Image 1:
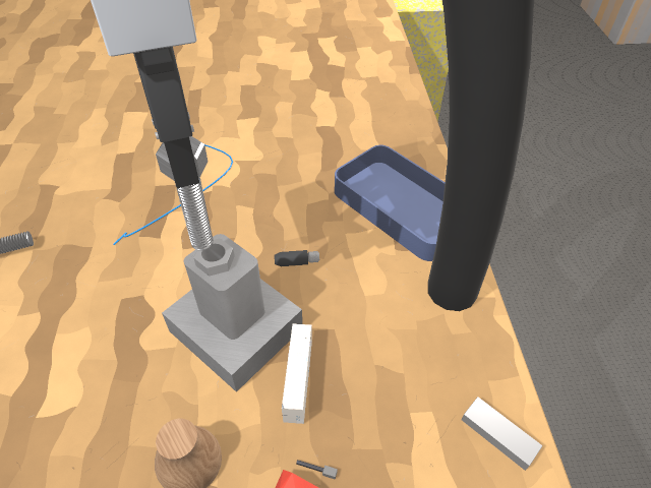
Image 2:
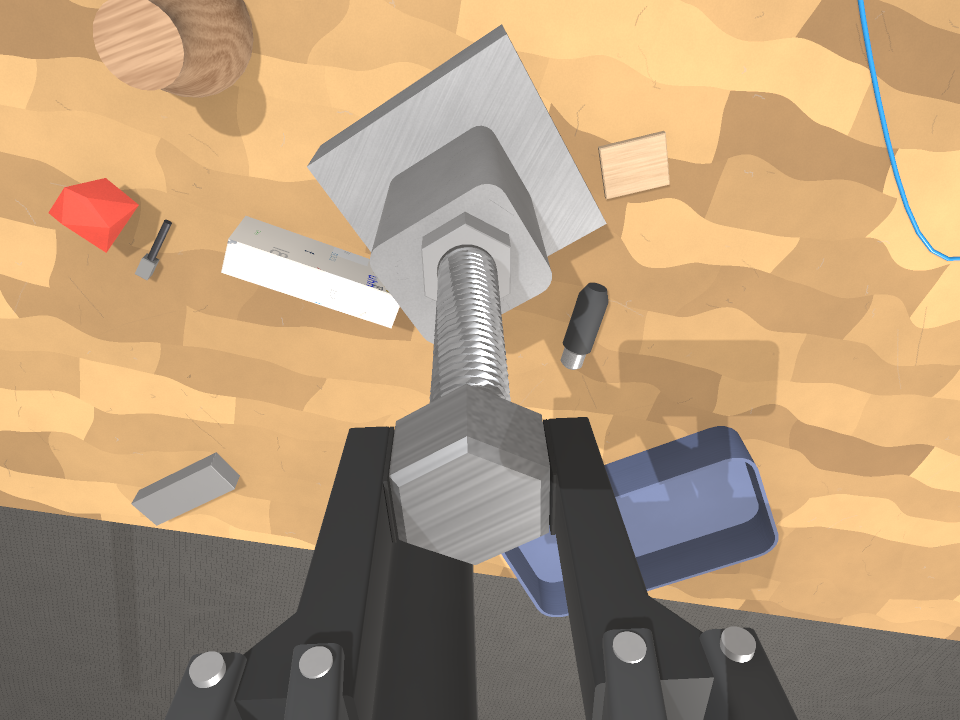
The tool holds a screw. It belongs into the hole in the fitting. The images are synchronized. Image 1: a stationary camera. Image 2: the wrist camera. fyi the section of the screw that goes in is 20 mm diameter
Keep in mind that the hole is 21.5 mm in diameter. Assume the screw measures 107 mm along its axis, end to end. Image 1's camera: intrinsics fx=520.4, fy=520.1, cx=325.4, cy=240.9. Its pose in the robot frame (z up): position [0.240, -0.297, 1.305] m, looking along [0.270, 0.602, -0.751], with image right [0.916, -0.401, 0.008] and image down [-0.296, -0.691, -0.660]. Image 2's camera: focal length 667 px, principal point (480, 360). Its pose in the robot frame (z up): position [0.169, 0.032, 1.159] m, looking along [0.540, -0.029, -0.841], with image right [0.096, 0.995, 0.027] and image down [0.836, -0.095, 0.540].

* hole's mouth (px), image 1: (213, 252)
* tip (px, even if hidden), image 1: (202, 242)
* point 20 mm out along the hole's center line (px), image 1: (209, 238)
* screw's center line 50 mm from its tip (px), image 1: (192, 202)
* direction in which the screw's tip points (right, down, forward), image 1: [-0.02, 0.66, 0.75]
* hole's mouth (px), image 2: (466, 272)
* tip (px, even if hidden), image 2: (467, 272)
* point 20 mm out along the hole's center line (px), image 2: (467, 298)
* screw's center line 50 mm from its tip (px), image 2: (469, 355)
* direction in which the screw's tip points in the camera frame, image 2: [-0.02, -0.55, 0.83]
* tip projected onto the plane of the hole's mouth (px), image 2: (467, 253)
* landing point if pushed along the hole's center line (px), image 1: (205, 254)
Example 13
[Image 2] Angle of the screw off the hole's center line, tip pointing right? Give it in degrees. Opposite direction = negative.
0
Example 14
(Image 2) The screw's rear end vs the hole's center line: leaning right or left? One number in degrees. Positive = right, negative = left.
0
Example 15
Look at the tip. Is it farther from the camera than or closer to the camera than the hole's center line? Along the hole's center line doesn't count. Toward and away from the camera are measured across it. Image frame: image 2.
closer
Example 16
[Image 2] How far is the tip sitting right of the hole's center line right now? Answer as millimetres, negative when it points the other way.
0.4
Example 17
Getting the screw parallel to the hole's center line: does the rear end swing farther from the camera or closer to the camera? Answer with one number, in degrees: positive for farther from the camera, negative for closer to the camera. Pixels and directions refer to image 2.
-1
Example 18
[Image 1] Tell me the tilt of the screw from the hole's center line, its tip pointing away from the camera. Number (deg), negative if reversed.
0
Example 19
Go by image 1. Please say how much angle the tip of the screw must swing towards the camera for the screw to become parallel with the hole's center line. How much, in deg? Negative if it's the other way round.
0
